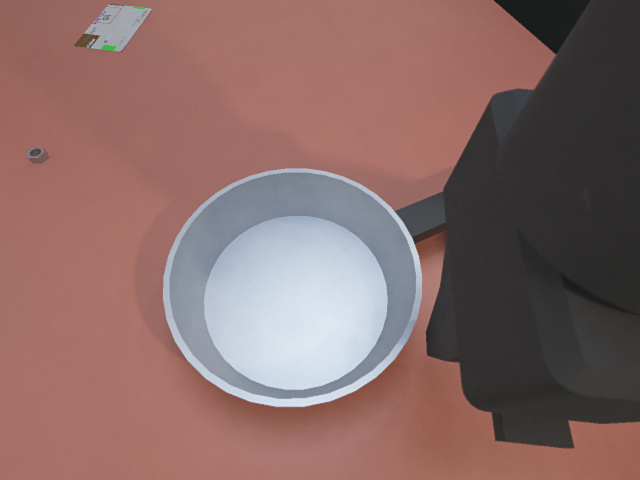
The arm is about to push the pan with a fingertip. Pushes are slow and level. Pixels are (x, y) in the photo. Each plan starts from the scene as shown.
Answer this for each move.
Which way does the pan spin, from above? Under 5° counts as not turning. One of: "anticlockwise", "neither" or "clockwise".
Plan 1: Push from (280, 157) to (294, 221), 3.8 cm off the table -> neither
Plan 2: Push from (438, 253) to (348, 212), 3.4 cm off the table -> anticlockwise
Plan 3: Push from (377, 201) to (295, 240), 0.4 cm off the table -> anticlockwise
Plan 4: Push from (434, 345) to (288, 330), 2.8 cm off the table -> clockwise
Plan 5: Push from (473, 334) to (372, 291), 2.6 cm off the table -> neither
